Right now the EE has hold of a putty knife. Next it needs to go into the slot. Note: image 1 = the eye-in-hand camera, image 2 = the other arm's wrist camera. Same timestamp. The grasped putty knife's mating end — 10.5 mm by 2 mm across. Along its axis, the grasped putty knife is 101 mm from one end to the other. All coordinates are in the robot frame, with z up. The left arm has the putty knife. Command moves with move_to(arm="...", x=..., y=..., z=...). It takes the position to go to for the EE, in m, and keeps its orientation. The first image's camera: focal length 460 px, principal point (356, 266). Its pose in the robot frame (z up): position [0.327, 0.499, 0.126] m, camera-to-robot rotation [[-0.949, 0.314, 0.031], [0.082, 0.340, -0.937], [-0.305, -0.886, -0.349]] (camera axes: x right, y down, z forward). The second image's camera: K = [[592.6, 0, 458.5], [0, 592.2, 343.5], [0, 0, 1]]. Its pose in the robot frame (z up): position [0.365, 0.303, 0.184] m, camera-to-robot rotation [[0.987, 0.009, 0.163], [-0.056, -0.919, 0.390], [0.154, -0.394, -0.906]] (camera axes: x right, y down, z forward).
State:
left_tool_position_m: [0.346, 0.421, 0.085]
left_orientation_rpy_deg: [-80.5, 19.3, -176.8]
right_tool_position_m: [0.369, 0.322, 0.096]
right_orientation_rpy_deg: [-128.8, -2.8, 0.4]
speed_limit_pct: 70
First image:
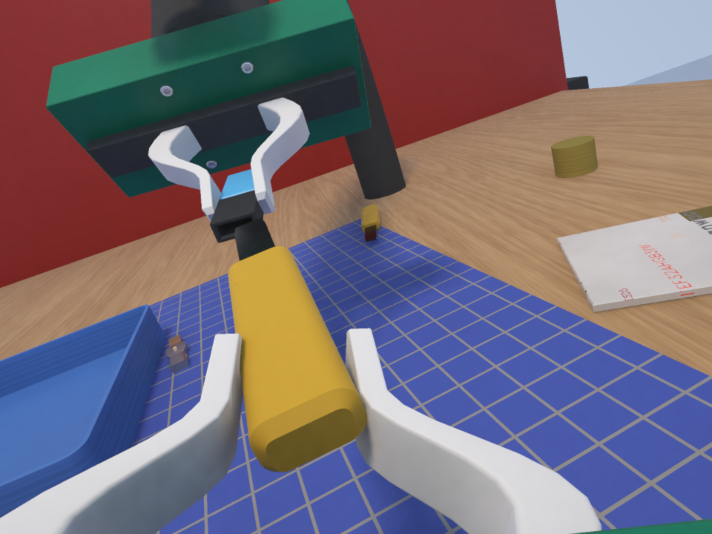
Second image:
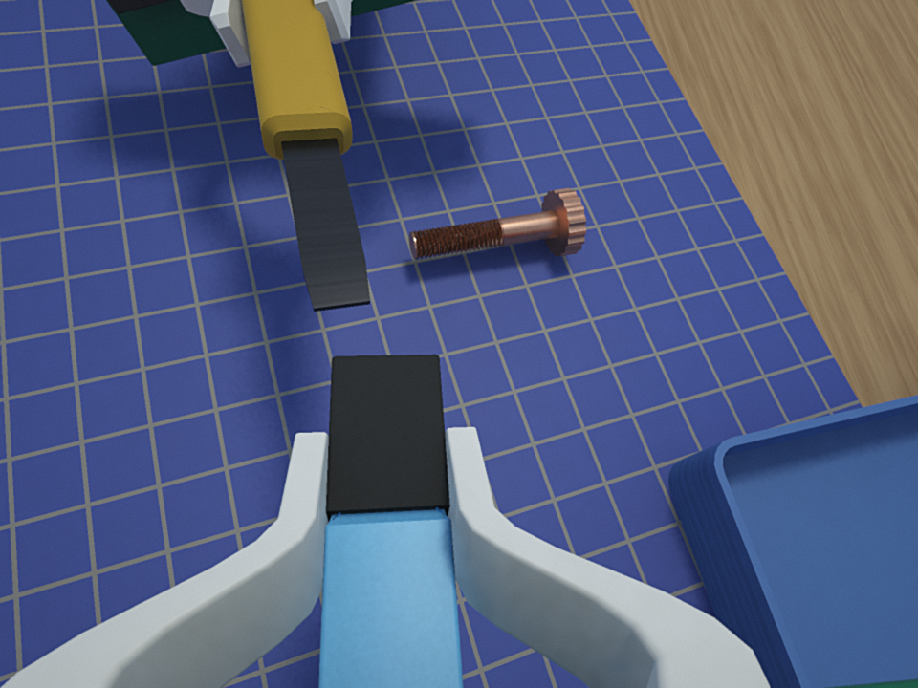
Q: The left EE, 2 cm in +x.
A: move_to(arm="left", x=0.366, y=0.421, z=0.085)
